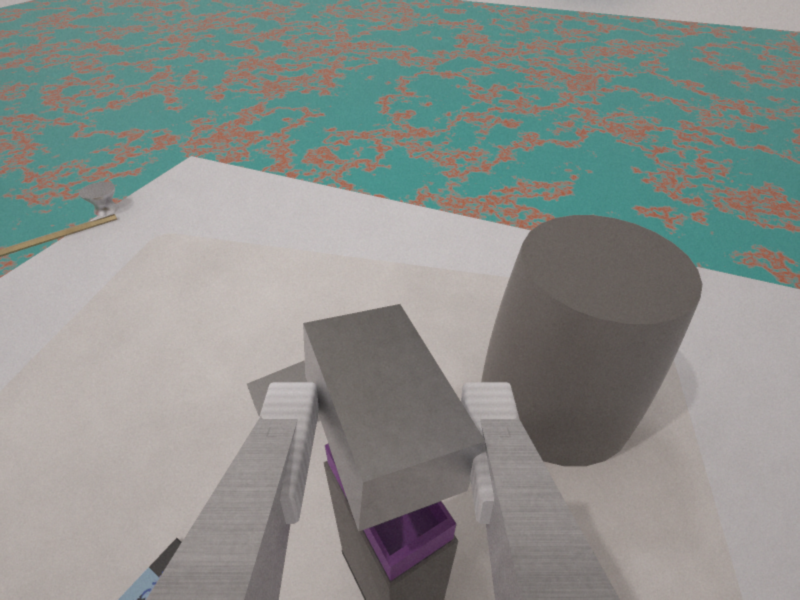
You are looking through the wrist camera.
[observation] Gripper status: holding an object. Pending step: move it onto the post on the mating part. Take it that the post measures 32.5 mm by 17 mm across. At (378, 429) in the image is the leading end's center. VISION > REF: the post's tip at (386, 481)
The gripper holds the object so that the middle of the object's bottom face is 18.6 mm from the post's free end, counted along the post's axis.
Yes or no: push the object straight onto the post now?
No. Tilt the object's top 5° left and 3° toward the camera, pivoting on its leading end. Twist it 9° counterclockwise, as seen from its top. Shift the object 1 mm right and 3 mm toward the camera. Then slide it straight on.
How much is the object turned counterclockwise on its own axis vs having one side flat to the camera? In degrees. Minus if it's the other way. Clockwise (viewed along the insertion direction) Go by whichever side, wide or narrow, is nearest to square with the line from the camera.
+27
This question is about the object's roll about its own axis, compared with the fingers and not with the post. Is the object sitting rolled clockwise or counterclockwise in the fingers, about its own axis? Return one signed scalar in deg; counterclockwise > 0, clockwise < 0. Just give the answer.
+23
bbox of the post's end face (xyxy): [324, 414, 456, 567]
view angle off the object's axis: 35°
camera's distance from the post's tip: 11.9 cm
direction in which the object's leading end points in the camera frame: [-0.10, 0.77, 0.64]
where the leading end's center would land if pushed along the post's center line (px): (380, 471)
